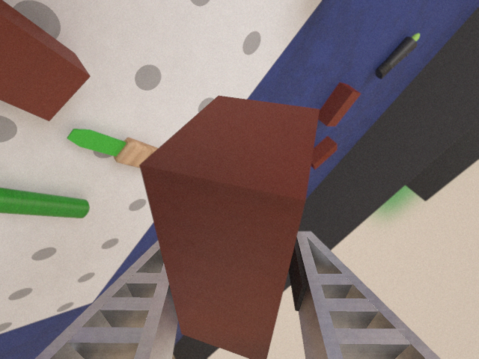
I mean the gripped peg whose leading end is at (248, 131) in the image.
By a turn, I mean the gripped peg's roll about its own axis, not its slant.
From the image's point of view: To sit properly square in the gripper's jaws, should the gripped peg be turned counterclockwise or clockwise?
Counterclockwise

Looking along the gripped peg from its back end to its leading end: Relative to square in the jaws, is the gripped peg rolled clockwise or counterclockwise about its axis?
Counterclockwise
